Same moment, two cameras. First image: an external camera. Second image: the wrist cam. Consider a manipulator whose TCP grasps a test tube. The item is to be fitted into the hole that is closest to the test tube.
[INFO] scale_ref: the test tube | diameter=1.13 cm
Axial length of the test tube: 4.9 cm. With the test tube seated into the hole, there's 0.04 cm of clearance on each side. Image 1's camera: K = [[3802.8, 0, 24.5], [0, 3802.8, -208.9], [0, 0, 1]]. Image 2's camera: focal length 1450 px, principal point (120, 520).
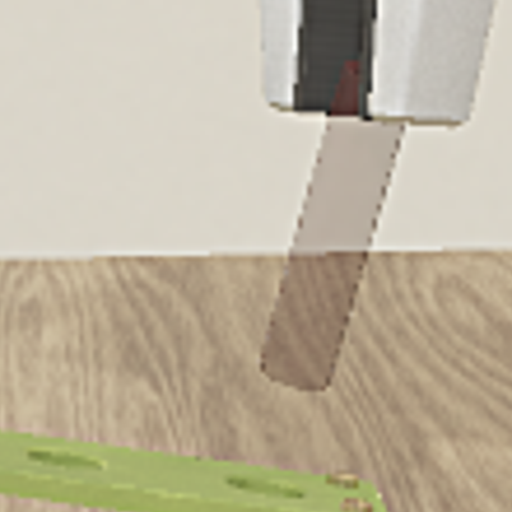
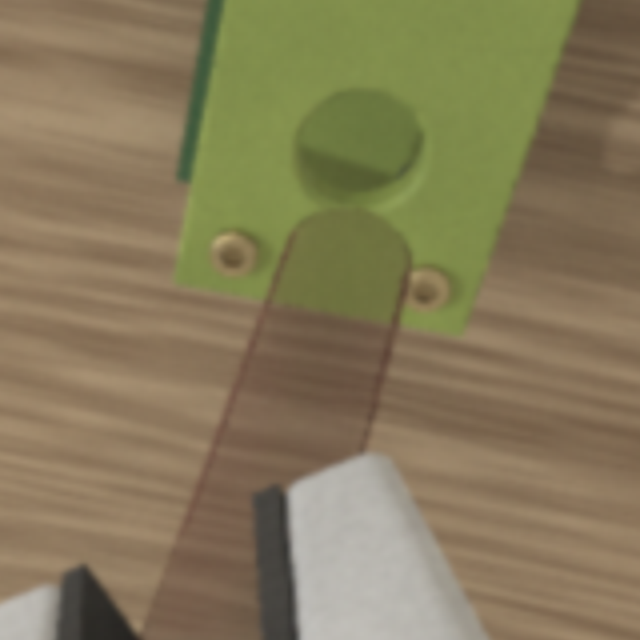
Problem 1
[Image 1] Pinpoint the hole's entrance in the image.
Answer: (267, 486)
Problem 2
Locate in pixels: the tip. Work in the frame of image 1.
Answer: (292, 377)
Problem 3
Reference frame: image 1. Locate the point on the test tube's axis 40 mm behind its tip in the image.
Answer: (363, 132)
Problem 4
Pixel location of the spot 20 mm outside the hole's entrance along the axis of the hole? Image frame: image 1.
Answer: (286, 357)
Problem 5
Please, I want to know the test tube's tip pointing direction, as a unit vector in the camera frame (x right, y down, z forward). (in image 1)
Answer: [-0.26, 0.95, 0.18]
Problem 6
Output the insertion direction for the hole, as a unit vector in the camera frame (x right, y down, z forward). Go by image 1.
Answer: [-0.14, 0.99, 0.03]
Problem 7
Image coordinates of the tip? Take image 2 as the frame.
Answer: (349, 257)
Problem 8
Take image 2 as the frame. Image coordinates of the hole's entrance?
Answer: (361, 154)
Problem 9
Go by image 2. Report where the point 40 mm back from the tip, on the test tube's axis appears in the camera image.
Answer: (244, 589)
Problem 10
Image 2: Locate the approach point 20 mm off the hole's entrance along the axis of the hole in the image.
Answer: (361, 262)
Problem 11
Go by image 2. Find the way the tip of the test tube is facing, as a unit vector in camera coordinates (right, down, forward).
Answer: [0.29, -0.69, 0.66]
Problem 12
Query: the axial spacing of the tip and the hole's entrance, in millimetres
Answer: 17.1 mm
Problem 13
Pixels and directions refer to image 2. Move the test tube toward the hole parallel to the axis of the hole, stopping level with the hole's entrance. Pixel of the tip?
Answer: (350, 165)
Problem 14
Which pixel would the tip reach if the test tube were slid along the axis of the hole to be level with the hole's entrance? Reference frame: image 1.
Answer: (276, 488)
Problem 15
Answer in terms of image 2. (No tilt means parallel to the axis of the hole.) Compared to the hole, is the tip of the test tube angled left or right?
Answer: Right.
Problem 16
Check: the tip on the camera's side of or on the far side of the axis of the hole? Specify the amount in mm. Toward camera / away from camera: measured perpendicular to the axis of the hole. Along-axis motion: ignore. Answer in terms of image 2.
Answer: far side, 1.1 mm
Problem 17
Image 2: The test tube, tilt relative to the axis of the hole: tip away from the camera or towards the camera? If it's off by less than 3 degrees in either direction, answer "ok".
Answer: towards
